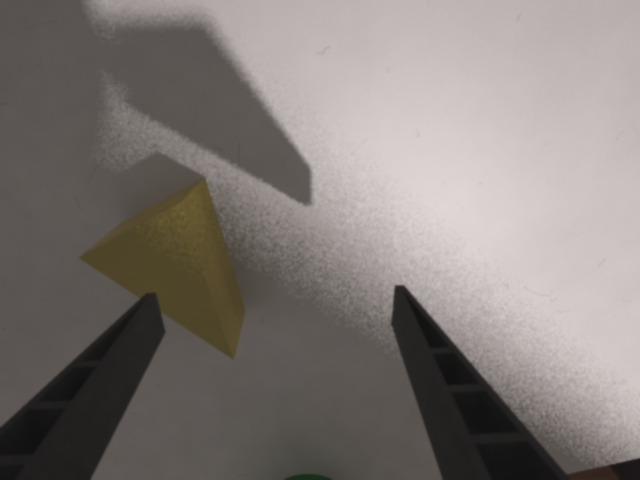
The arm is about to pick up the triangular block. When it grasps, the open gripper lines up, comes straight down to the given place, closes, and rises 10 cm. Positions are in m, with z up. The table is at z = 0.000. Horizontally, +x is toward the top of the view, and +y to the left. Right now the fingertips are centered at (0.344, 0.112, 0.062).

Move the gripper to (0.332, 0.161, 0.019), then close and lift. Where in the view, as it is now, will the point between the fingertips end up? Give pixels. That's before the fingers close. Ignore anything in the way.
(171, 271)

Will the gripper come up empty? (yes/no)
no

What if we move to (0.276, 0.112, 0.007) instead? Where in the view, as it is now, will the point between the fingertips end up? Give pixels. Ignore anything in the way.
(291, 352)

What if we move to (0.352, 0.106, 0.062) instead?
(294, 284)
